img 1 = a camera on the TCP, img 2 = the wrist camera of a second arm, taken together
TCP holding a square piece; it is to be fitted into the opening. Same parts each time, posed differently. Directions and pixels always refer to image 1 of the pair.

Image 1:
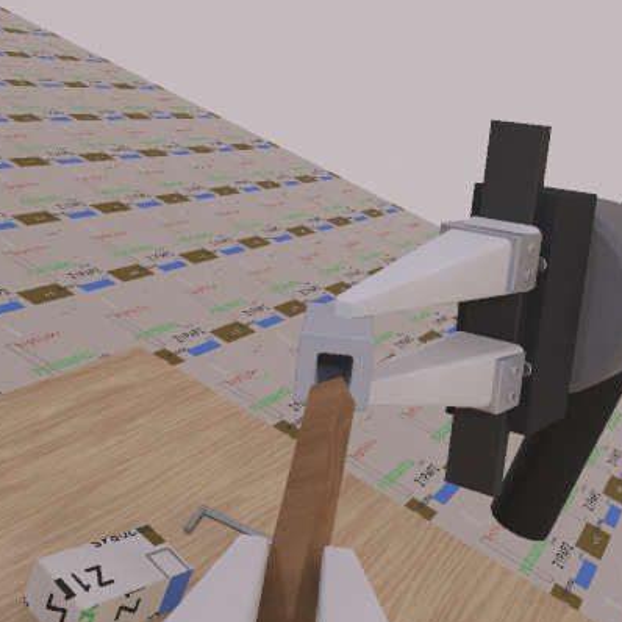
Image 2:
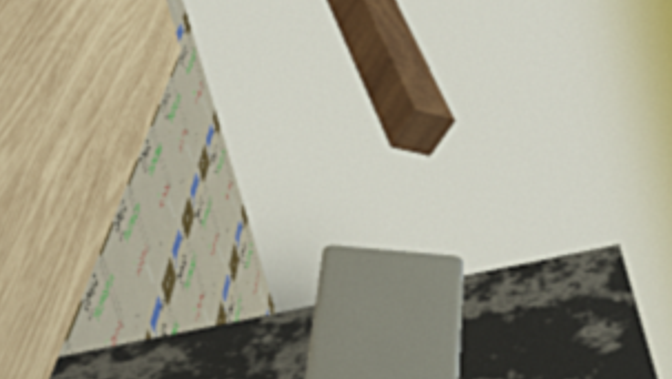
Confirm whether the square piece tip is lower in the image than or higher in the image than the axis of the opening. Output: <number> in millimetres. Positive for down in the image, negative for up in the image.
-2.5

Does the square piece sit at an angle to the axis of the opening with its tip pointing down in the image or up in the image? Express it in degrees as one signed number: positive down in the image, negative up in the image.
-21
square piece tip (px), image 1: (332, 395)
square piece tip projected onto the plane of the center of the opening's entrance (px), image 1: (335, 361)
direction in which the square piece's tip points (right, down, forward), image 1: [0.11, -0.49, 0.87]

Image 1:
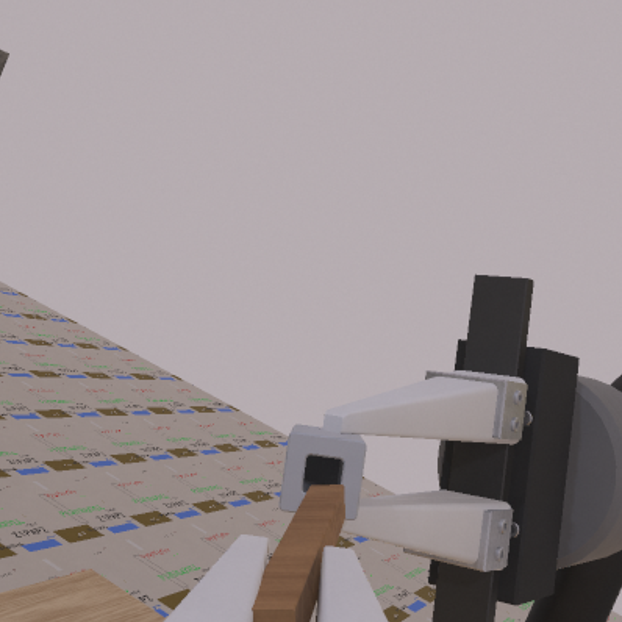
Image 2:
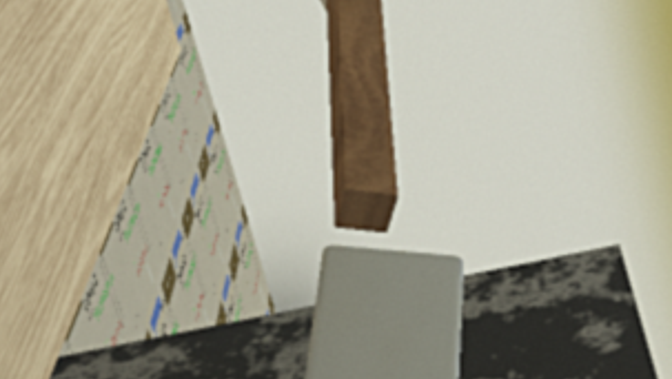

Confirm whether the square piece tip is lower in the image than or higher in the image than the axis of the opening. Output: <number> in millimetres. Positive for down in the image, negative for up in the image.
4.2

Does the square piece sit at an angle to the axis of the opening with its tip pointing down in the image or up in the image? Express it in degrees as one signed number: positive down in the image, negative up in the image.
-6
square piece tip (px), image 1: (327, 502)
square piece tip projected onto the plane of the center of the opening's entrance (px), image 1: (327, 495)
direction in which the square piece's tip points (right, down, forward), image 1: [0.08, 0.01, 1.00]

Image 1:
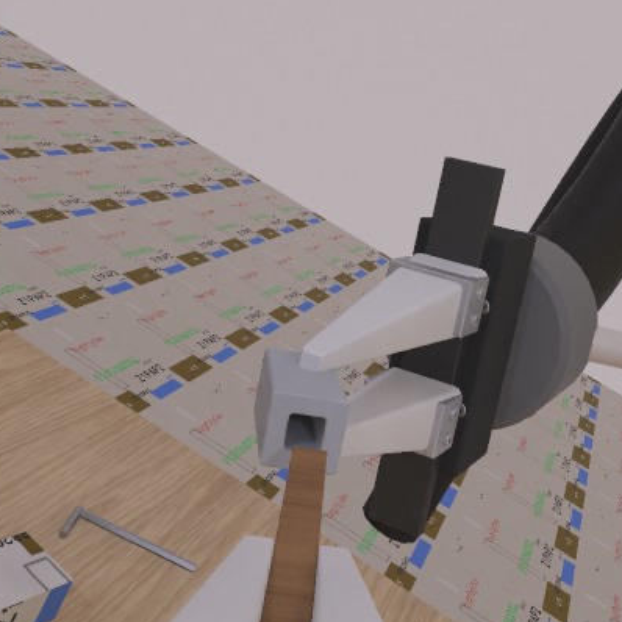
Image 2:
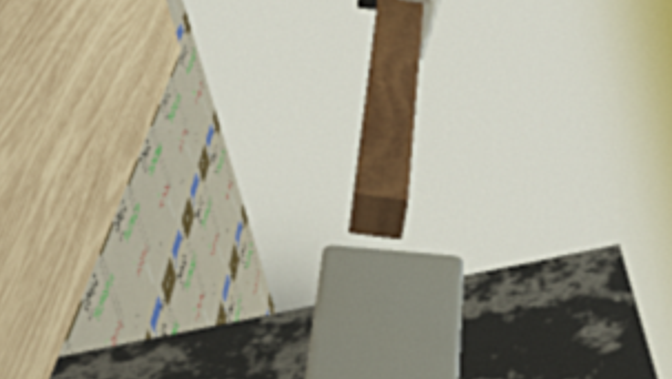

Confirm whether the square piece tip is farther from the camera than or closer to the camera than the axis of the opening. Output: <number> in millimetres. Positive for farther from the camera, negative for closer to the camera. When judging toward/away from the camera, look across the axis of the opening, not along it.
2.3

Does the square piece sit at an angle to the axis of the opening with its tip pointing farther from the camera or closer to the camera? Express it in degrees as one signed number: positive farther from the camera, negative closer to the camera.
3
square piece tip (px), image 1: (308, 465)
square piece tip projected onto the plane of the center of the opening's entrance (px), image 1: (303, 444)
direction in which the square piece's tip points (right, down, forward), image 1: [0.01, -0.16, 0.99]

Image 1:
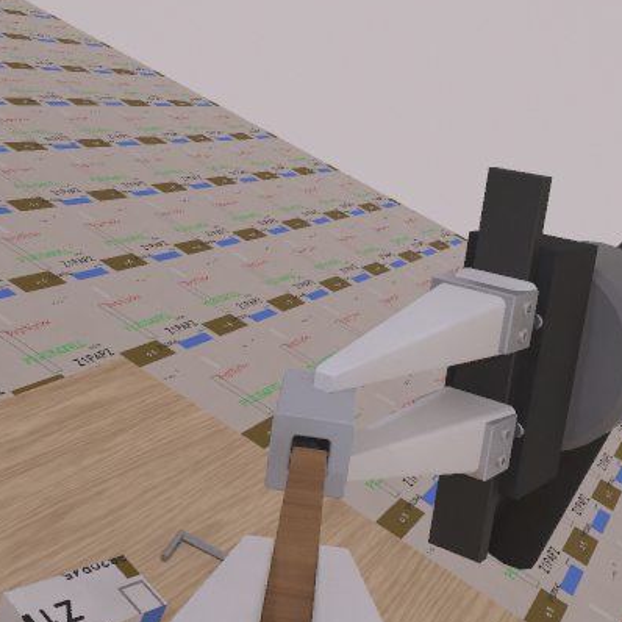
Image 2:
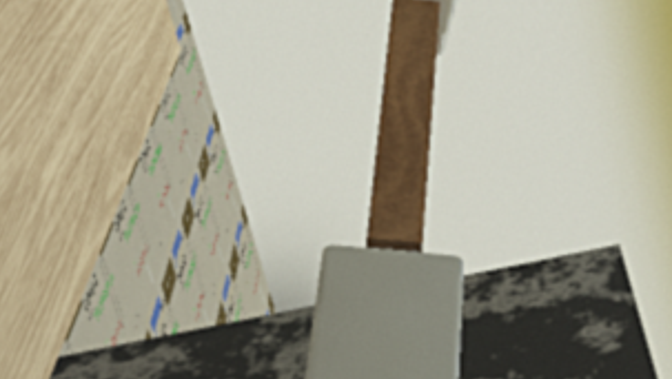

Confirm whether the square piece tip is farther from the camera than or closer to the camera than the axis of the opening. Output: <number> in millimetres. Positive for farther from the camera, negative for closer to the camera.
0.0

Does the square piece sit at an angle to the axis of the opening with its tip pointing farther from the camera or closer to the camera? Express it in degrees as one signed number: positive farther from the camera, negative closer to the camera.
0
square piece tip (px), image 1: (308, 465)
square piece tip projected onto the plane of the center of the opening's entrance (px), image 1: (309, 456)
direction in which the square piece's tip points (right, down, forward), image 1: [0.01, -0.16, 0.99]
